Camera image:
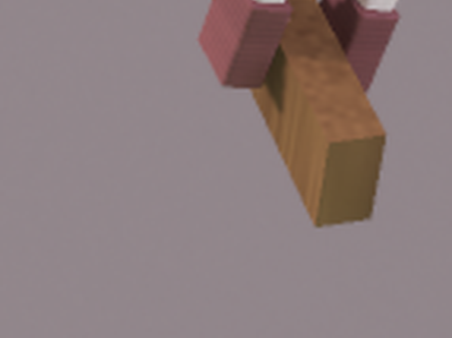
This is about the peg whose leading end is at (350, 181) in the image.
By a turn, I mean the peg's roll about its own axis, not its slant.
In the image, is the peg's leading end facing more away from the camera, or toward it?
toward
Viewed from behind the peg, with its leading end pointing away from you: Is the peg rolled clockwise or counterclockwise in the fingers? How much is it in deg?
clockwise, 14 degrees
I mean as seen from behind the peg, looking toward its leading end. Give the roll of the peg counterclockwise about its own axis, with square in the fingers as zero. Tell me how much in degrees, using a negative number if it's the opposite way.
-14
